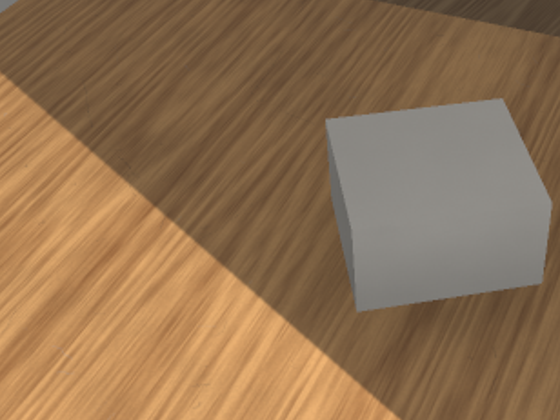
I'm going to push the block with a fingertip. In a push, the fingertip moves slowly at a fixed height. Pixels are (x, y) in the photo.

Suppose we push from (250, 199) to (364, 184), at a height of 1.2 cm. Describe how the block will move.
It slides, and turns clockwise by about 20° (seen from above).
